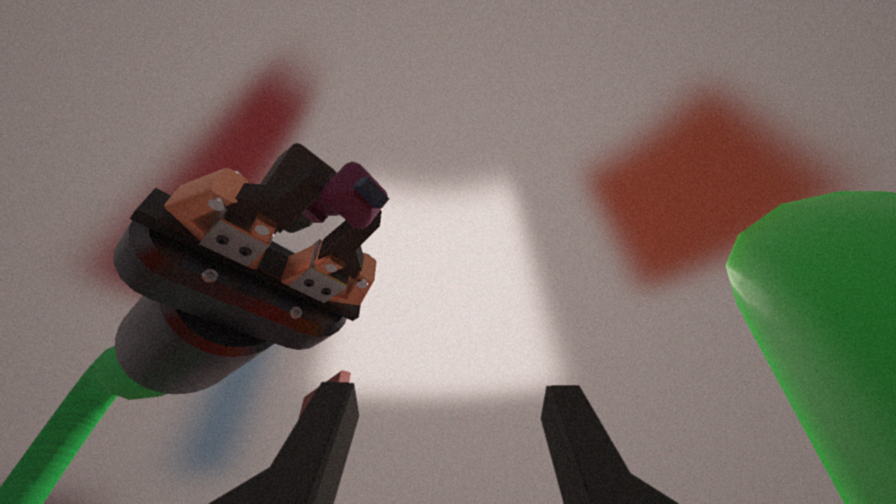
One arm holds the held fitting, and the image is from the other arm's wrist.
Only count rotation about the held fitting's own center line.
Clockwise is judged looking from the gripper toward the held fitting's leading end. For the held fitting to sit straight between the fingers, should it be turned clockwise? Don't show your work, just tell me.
Yes
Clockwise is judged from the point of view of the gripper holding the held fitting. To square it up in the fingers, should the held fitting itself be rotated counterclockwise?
No
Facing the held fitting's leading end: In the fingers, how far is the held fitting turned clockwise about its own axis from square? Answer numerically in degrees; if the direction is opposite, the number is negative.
9
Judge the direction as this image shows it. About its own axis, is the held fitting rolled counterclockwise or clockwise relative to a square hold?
Clockwise
